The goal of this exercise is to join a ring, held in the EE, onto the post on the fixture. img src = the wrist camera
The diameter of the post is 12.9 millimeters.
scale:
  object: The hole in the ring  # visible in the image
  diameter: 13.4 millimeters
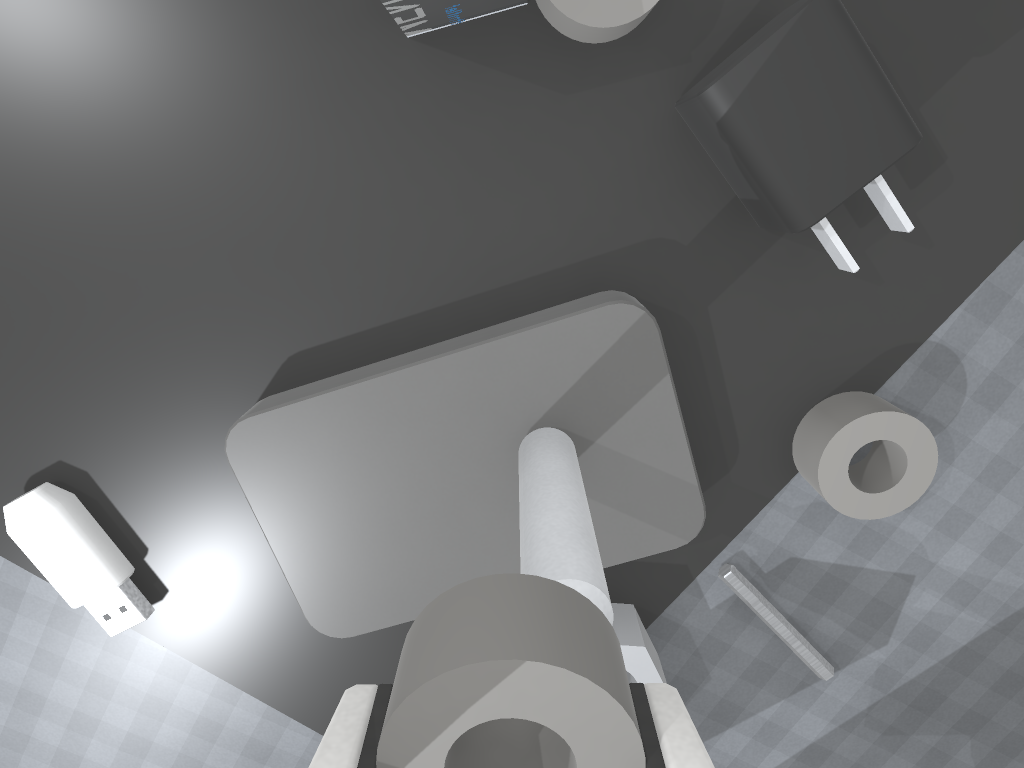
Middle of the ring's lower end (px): [511, 668]
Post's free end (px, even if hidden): [568, 628]
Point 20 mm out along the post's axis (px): [583, 752]
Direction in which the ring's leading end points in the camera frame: [0.01, -0.29, 0.96]
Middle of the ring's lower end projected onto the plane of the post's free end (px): [512, 617]
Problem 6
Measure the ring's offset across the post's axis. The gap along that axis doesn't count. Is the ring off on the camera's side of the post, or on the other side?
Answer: the camera's side
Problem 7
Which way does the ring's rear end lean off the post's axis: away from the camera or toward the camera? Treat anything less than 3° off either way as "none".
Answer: none
